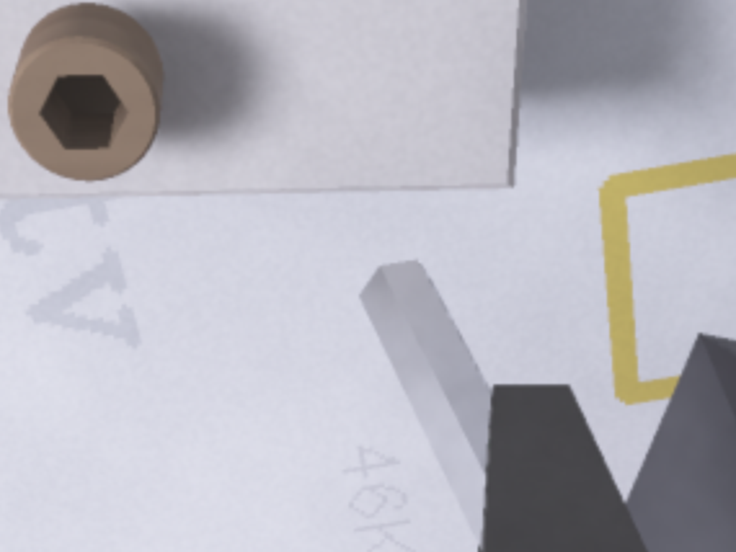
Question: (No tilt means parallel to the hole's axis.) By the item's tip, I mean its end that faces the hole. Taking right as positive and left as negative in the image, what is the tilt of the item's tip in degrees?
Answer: -14°
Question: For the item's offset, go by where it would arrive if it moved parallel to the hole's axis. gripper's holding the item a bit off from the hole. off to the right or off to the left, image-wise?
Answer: to the right
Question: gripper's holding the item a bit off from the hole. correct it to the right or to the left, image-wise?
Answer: to the left
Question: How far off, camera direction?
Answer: 12.4 mm too far from the camera.
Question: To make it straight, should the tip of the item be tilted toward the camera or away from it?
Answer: The tip should be tilted 12° away from the camera.
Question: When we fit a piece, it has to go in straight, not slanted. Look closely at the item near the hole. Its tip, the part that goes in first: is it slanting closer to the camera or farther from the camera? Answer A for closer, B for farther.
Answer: A
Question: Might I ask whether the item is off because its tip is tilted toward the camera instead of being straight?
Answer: Yes
